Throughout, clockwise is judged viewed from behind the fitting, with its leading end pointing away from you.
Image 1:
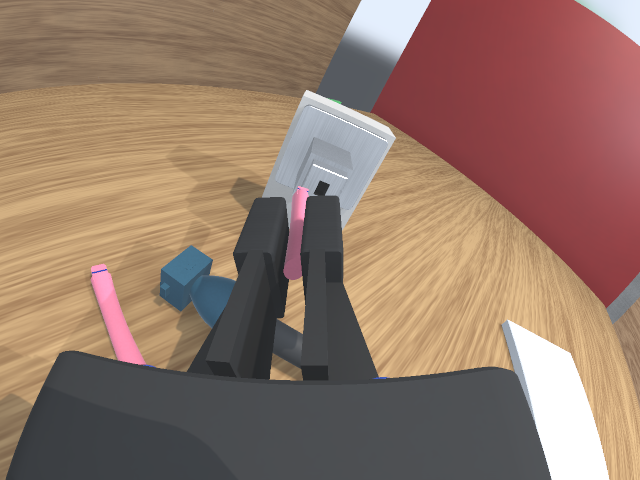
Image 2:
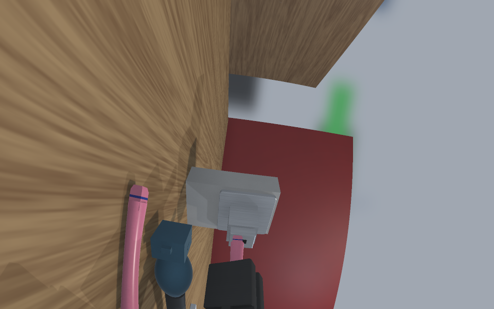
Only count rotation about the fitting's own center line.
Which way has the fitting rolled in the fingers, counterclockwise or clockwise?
Clockwise
